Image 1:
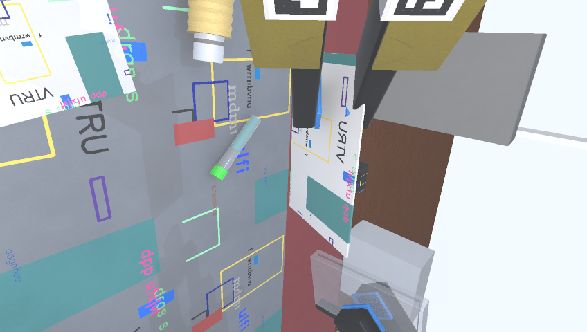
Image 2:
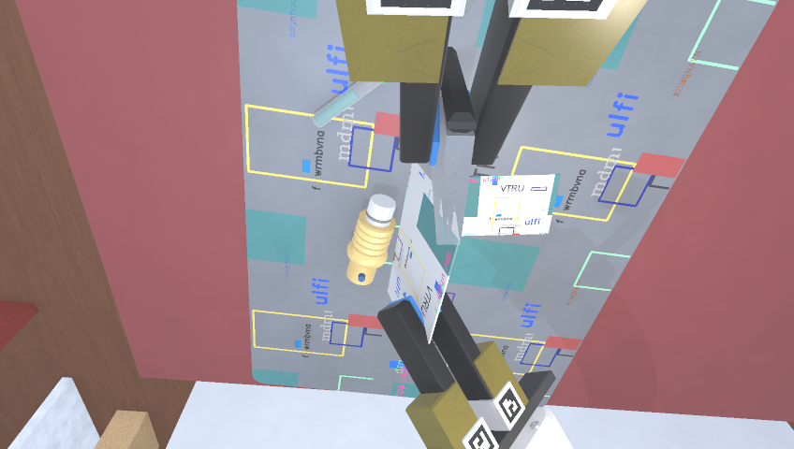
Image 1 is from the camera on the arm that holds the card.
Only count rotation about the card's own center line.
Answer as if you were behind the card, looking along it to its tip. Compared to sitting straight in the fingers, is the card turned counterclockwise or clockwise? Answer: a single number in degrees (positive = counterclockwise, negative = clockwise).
29.9
